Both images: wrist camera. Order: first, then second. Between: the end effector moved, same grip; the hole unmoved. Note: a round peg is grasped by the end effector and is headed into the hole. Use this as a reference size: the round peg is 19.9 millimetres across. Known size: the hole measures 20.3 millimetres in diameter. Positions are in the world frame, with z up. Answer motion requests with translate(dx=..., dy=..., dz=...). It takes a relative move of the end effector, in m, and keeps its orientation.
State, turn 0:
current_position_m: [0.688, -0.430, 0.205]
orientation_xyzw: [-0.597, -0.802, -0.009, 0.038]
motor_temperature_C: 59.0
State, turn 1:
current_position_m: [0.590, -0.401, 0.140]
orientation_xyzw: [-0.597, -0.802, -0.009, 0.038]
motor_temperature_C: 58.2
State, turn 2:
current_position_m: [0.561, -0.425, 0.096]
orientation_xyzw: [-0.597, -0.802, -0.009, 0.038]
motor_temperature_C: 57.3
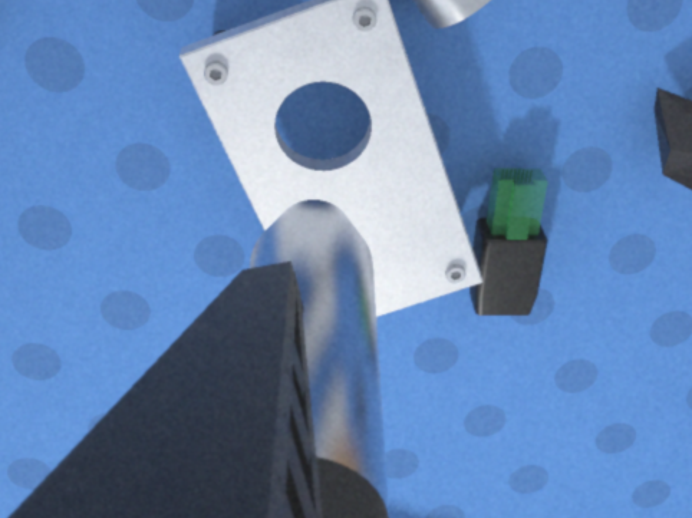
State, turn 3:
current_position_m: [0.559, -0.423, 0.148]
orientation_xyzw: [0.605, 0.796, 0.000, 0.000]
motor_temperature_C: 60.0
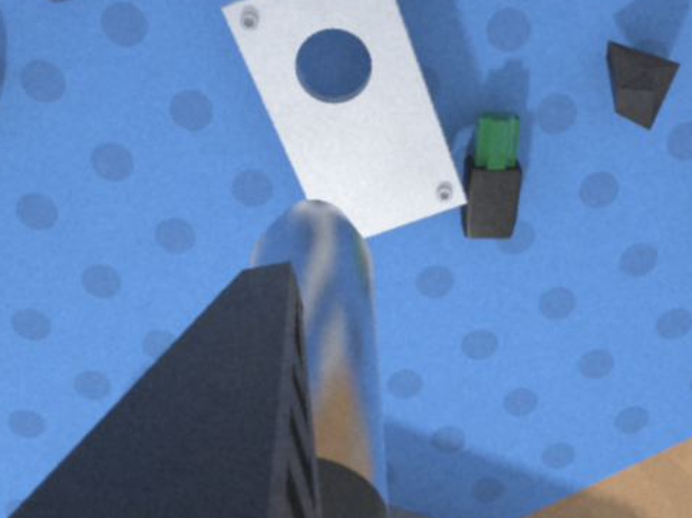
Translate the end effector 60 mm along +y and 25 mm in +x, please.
translate(dx=0.025, dy=0.060, dz=0.000)
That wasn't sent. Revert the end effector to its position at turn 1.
translate(dx=0.031, dy=0.022, dz=-0.008)
